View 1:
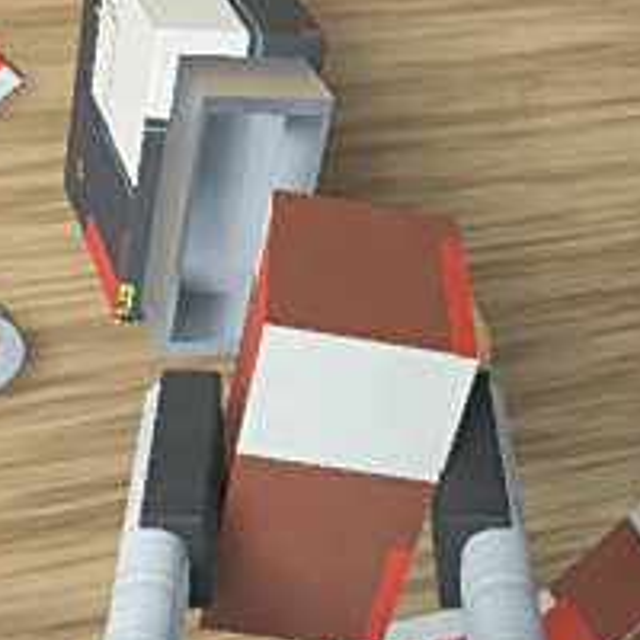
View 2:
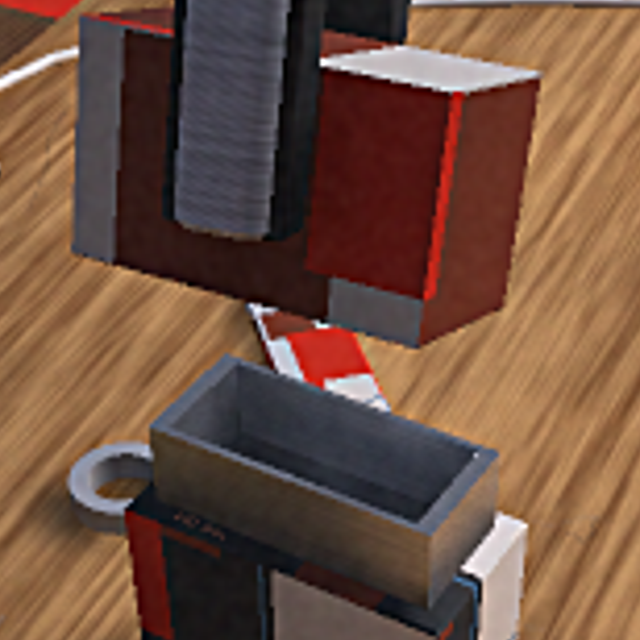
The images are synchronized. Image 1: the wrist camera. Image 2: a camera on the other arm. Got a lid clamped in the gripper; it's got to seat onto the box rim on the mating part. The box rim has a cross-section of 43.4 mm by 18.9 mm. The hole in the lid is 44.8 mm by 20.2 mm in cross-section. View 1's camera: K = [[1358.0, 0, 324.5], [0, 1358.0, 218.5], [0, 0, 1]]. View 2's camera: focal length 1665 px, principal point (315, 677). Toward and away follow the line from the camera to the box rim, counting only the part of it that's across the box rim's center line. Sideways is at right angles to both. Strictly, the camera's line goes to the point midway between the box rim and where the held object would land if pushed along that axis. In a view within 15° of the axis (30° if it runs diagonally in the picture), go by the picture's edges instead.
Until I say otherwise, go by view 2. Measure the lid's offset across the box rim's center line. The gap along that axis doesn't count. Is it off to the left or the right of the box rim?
left

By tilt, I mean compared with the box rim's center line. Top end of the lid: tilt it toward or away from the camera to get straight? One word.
toward

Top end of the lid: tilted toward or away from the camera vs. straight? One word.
away

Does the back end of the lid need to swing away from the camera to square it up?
No

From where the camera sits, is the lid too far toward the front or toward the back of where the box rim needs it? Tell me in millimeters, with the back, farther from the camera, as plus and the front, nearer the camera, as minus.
-2.2 mm

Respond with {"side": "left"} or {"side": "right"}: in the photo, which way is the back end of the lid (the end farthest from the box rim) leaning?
{"side": "right"}

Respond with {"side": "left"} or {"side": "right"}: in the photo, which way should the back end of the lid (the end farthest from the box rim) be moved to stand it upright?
{"side": "left"}

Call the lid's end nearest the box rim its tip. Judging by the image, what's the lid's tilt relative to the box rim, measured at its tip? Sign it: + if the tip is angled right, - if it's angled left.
-8°
